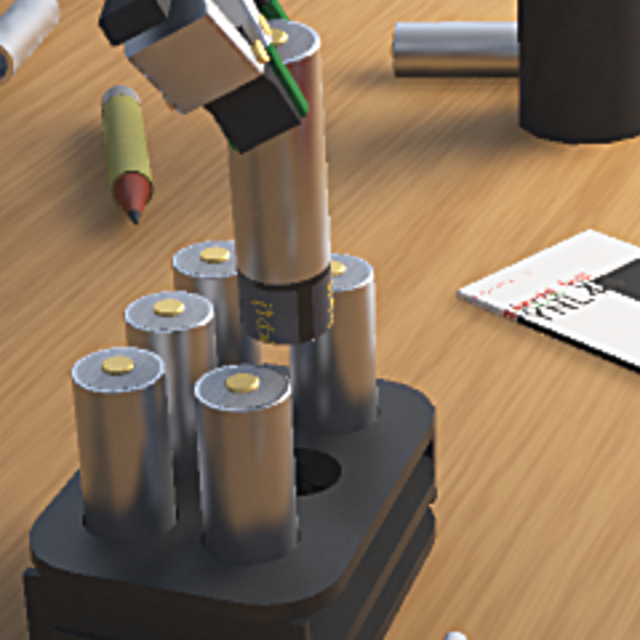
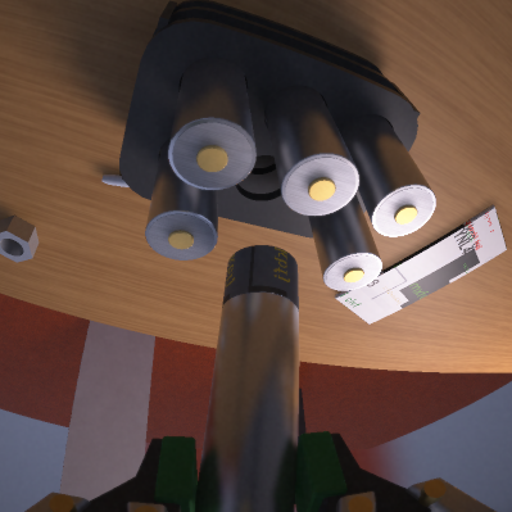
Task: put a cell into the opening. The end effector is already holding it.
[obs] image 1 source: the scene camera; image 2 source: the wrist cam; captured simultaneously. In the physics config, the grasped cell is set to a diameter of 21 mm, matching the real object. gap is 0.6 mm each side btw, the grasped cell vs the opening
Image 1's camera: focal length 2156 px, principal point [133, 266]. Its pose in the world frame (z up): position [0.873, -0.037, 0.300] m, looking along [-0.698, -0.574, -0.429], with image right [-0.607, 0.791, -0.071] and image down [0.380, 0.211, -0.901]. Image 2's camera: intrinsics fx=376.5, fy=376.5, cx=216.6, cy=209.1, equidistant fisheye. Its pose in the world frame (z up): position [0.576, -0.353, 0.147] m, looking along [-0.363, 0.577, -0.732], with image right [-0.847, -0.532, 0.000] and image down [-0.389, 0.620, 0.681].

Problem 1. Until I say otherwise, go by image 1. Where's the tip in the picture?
[287, 320]
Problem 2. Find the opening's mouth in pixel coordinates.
[294, 471]
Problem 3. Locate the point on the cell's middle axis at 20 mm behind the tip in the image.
[282, 245]
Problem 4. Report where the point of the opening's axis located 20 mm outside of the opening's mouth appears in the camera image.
[291, 397]
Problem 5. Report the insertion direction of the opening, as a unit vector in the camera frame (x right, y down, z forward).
[0.07, 0.90, 0.43]
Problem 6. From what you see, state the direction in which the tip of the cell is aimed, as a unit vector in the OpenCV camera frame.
[0.09, 0.84, 0.53]
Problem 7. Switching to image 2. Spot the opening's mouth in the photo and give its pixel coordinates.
[263, 179]
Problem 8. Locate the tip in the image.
[262, 267]
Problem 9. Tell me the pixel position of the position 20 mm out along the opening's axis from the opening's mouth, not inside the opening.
[269, 215]
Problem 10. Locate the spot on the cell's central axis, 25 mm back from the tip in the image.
[258, 341]
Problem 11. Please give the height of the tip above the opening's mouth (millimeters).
42
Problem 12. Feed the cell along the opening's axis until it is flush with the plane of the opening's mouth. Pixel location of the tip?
[253, 179]
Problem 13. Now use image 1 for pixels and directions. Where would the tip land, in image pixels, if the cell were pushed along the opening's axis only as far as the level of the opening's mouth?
[294, 481]
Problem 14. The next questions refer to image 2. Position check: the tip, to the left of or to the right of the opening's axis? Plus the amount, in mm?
4 mm left
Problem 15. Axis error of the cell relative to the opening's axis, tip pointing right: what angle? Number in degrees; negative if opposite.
+7
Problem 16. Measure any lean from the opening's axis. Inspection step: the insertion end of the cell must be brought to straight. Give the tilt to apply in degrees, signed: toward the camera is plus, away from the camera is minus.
2°
